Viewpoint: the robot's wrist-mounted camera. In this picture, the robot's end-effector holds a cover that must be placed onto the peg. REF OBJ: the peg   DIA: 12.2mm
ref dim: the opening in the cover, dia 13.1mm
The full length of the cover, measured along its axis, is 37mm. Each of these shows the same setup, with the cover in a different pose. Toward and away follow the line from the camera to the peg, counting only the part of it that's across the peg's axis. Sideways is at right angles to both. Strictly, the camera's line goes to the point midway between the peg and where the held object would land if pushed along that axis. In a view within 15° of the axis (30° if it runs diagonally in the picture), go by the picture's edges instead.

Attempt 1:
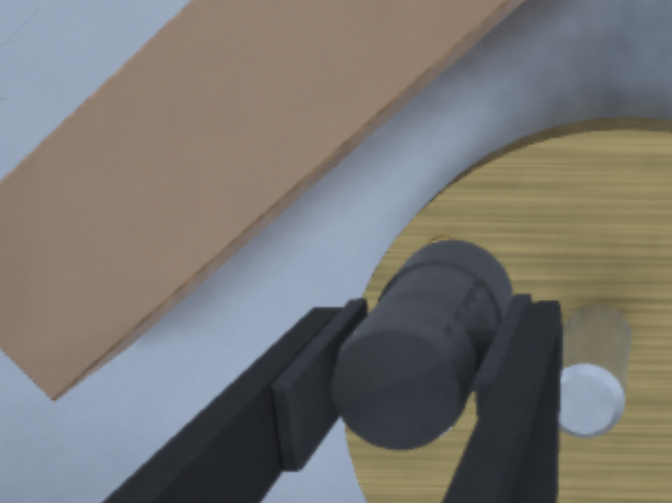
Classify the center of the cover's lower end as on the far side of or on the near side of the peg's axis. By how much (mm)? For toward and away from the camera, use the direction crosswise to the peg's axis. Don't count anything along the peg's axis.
13 mm to the near side
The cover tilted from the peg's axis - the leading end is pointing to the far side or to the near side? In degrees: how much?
0.0°
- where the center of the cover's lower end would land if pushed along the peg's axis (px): (468, 274)
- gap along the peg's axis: 12 mm

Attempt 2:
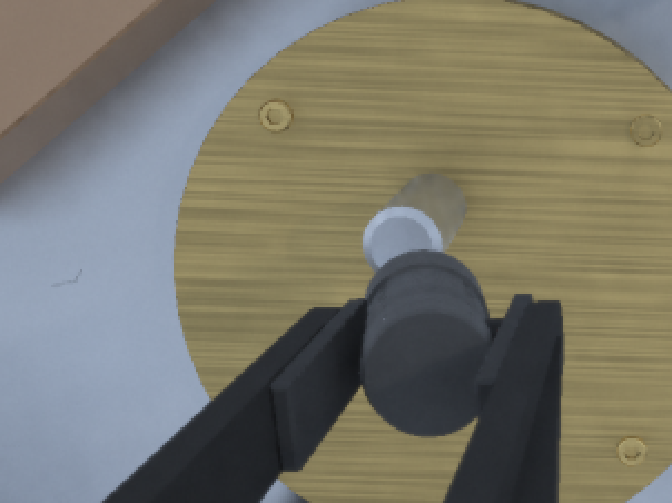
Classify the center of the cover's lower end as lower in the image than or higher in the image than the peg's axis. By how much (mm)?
4 mm lower
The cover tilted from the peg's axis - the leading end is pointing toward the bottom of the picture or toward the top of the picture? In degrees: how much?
3.7° down
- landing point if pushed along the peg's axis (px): (442, 274)
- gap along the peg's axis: 19 mm

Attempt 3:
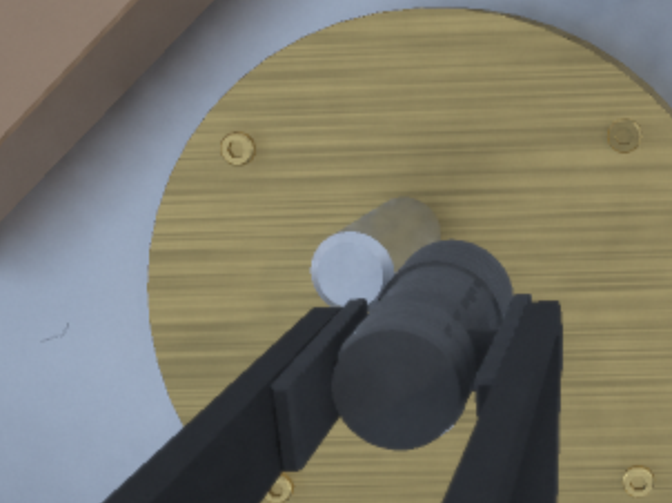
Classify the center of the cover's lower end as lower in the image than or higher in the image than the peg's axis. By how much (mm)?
2 mm lower
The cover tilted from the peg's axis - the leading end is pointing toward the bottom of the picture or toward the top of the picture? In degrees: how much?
2.6° up
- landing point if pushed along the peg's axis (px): (461, 288)
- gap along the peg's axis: 5 mm

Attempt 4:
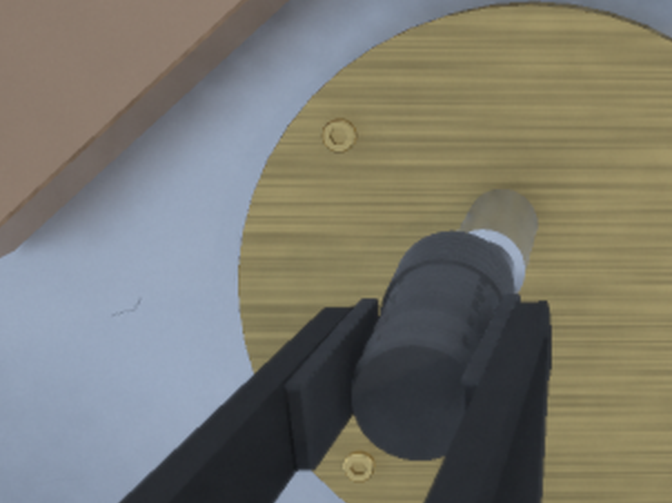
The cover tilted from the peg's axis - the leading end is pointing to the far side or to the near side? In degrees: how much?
4.4° to the near side
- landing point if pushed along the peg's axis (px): (464, 266)
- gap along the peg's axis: 11 mm

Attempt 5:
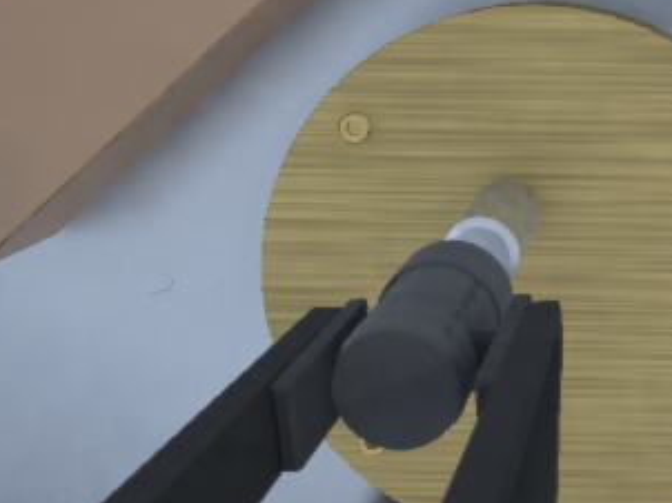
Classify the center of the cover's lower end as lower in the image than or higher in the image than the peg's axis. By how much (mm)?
0 mm
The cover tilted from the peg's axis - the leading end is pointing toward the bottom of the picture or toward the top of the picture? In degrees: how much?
0.0°
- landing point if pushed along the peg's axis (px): (479, 257)
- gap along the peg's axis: 22 mm

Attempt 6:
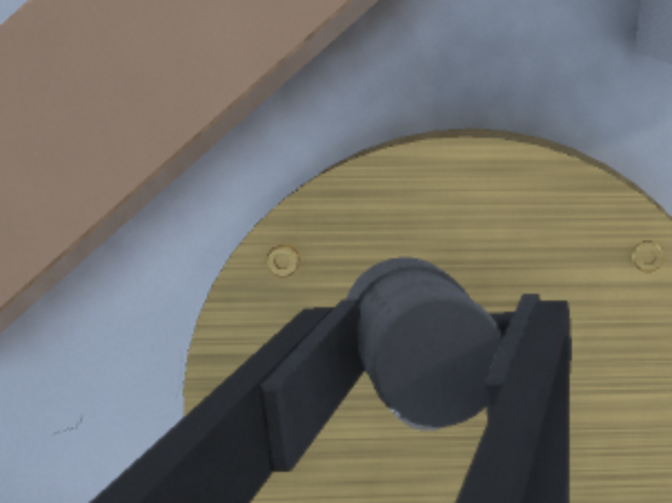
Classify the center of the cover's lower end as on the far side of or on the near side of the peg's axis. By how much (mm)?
16 mm to the near side
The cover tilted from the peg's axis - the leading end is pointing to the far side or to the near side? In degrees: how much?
8.9° to the far side
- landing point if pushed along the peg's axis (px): (414, 288)
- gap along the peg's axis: 17 mm

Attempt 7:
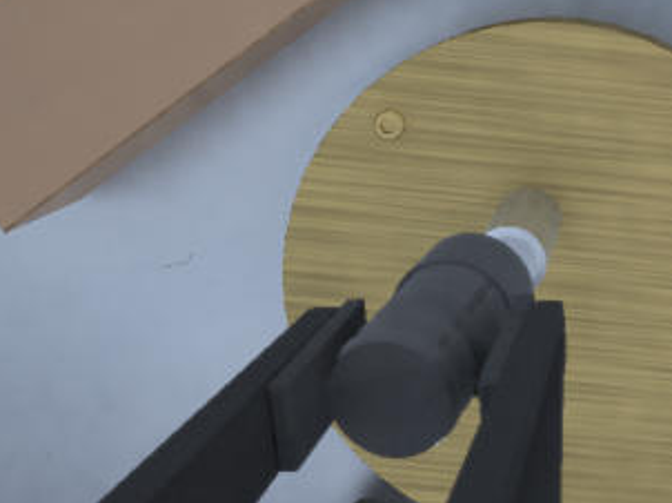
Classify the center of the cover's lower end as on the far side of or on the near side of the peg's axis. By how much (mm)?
4 mm to the near side
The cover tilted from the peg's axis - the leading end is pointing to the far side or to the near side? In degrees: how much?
6.0° to the near side
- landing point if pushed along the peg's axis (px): (502, 237)
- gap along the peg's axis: 30 mm

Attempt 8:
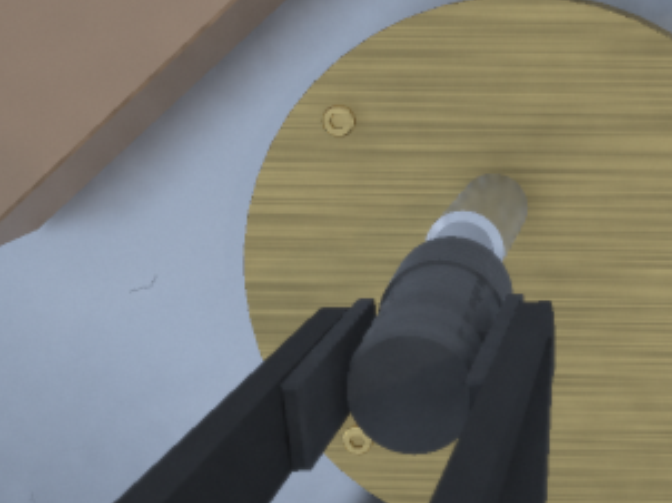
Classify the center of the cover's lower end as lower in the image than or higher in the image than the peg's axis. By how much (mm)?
1 mm lower
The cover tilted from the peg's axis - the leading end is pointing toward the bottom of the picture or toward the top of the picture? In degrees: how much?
1.8° up
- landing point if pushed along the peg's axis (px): (475, 258)
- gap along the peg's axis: 19 mm
